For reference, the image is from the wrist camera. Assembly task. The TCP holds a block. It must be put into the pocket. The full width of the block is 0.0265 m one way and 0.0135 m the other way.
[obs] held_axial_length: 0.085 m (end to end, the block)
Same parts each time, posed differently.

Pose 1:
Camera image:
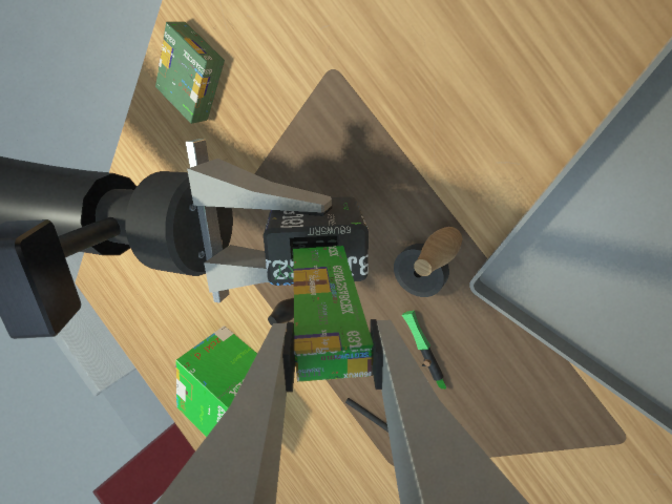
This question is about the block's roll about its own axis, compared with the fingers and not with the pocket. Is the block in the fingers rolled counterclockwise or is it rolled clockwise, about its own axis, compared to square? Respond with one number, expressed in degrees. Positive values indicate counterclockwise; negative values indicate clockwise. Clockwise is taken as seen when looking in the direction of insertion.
0
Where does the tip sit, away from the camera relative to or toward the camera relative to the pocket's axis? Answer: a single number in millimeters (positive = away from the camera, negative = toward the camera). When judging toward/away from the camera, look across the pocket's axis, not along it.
2.4
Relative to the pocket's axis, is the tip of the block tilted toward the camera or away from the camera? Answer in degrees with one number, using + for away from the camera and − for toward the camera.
0
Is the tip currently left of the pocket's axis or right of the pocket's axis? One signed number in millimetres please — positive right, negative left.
1.7
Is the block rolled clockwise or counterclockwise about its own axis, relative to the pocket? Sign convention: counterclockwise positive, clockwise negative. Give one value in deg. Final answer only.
0

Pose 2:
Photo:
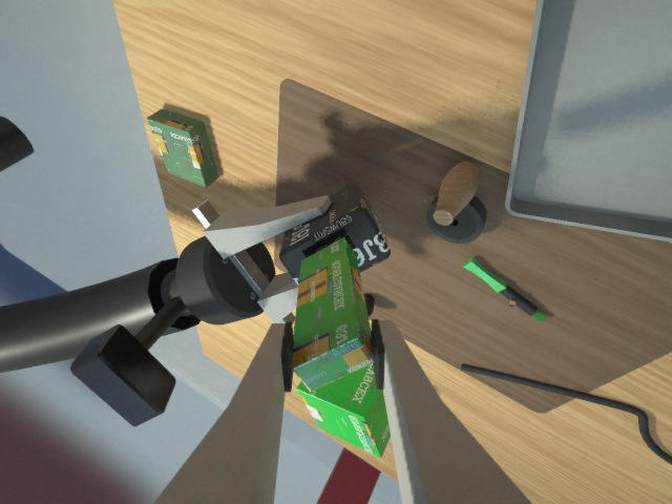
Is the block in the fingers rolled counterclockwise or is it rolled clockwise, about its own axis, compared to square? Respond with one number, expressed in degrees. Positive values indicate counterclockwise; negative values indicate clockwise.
29
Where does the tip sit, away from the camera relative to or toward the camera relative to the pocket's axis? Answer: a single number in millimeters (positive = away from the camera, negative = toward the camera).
-0.1
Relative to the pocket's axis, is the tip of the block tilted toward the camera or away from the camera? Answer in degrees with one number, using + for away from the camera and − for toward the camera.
0
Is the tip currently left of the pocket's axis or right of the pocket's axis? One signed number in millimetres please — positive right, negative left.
-0.1
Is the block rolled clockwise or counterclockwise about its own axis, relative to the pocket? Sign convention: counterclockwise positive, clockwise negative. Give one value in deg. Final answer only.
0

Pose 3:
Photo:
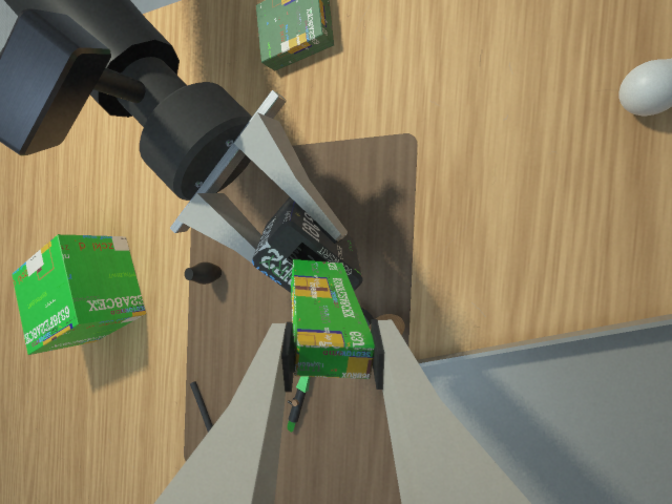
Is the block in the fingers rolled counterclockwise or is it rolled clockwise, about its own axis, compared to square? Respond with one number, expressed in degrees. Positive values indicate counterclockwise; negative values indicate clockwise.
-9
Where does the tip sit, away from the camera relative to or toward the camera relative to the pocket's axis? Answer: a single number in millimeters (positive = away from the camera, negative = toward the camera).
0.2
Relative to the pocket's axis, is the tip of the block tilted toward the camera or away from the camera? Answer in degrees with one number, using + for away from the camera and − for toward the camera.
7
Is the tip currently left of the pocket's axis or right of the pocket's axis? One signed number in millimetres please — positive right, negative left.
2.2
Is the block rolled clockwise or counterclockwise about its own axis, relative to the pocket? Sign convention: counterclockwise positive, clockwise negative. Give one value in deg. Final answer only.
34

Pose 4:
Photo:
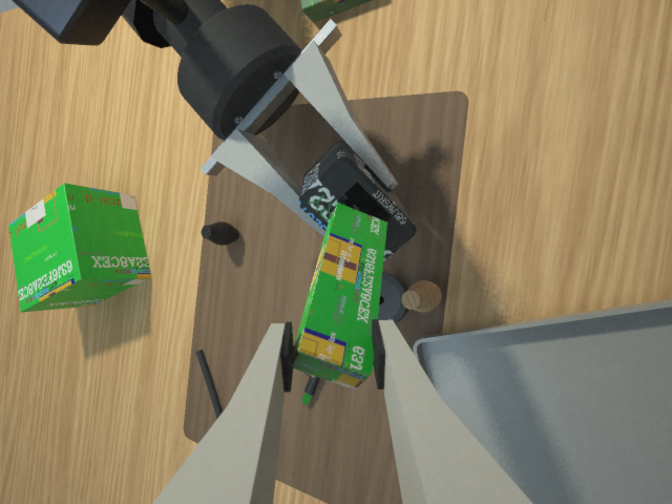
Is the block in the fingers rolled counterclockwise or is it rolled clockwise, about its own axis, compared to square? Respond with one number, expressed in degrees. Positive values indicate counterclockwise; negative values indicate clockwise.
-21
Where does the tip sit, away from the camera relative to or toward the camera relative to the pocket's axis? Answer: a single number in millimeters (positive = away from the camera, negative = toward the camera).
2.6
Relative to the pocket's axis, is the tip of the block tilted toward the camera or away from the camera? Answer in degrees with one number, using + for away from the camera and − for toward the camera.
-15
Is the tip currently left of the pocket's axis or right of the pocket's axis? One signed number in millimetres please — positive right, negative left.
-5.2
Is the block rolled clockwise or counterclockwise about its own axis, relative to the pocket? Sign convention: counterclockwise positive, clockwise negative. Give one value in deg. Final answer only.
24

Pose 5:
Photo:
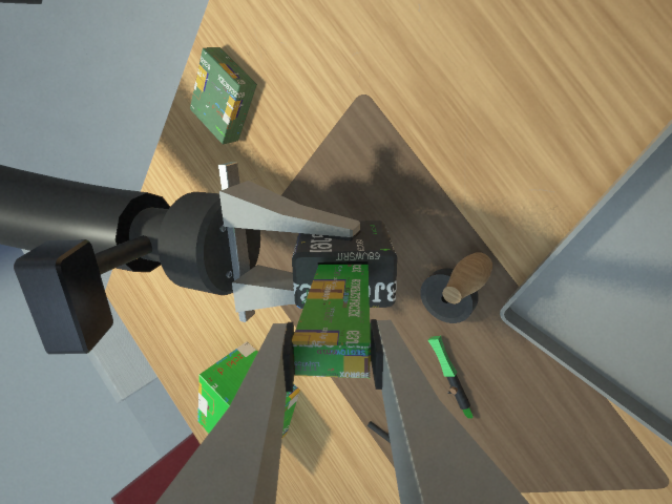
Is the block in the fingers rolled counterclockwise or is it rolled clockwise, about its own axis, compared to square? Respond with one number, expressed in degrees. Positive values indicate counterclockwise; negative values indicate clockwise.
0
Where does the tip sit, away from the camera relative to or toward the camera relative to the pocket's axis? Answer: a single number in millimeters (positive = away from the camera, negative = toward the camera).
0.1
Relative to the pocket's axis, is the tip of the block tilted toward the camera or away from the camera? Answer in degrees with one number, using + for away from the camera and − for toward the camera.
6
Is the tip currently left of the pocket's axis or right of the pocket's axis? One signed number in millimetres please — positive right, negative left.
0.2
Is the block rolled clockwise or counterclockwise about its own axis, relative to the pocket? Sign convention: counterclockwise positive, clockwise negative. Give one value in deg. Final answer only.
0

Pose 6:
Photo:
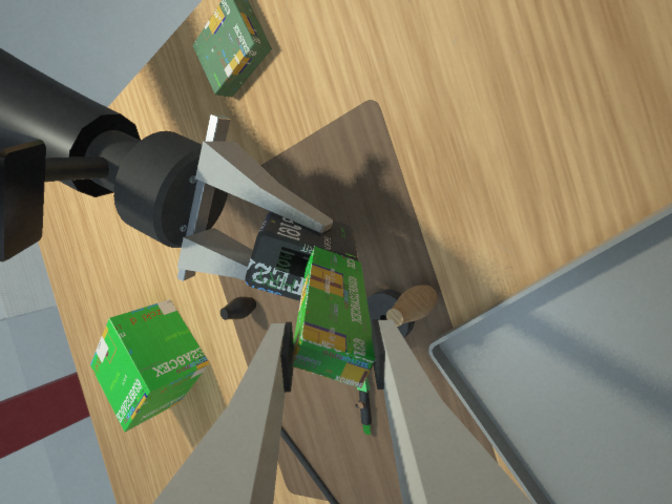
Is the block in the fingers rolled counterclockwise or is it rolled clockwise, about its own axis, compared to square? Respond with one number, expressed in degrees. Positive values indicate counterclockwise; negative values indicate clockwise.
-22
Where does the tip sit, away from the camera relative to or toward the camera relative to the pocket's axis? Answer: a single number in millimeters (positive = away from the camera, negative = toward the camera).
-1.8
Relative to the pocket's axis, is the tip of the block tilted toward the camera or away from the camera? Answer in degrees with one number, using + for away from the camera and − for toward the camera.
2
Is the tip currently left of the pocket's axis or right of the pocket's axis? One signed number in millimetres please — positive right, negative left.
16.5
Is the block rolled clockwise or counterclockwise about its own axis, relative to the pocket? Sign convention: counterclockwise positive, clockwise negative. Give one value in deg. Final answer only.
-2

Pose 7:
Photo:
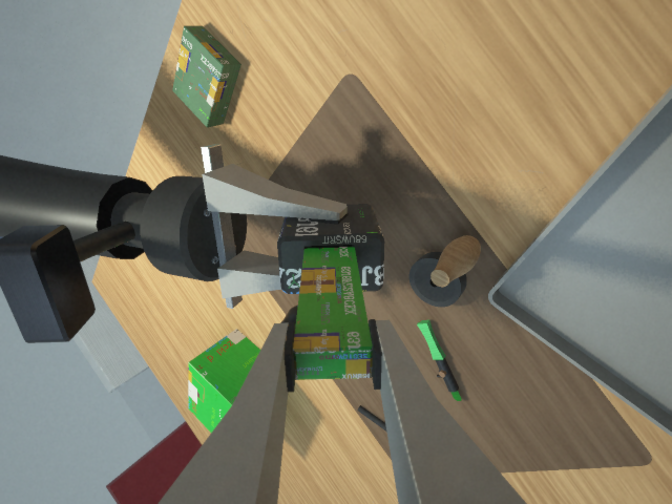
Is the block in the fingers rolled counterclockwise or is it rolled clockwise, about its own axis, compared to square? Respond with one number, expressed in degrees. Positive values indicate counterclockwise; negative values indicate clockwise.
0
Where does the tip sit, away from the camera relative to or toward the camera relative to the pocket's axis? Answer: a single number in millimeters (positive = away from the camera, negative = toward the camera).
0.0
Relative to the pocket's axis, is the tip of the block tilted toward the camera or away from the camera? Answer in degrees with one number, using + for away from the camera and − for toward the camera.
0
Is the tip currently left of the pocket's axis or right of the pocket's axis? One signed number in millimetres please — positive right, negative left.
0.0
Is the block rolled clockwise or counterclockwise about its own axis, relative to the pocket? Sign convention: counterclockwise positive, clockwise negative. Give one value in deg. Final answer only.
0

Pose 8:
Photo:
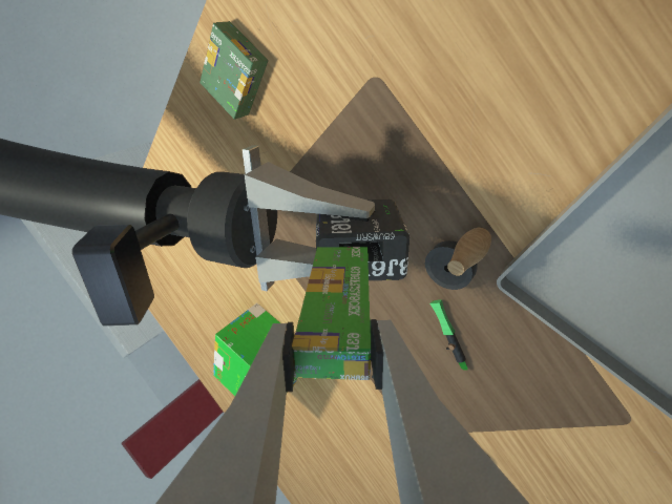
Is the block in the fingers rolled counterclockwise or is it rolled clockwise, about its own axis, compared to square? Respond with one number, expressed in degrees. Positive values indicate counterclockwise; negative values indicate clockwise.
0
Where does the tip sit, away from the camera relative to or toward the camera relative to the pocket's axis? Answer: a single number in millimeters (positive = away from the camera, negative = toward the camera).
-14.9
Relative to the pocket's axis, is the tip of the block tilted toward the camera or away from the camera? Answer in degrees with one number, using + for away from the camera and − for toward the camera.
5
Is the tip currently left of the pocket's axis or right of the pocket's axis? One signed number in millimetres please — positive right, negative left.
-11.3
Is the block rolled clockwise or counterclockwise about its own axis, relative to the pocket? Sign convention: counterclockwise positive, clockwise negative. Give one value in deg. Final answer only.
0
